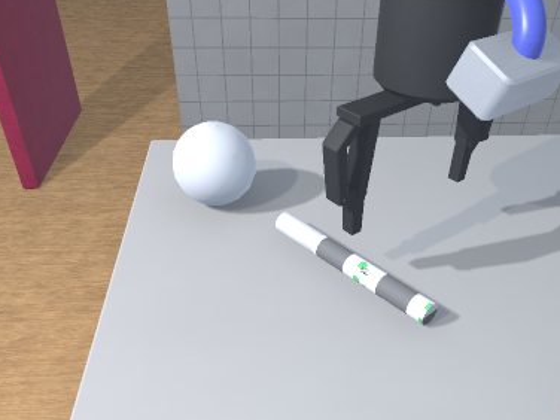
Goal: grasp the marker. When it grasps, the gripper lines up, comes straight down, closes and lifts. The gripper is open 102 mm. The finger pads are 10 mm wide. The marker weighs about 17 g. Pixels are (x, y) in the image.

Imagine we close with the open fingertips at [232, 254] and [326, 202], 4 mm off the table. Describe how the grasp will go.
It's held firmly, and lifts cleanly.
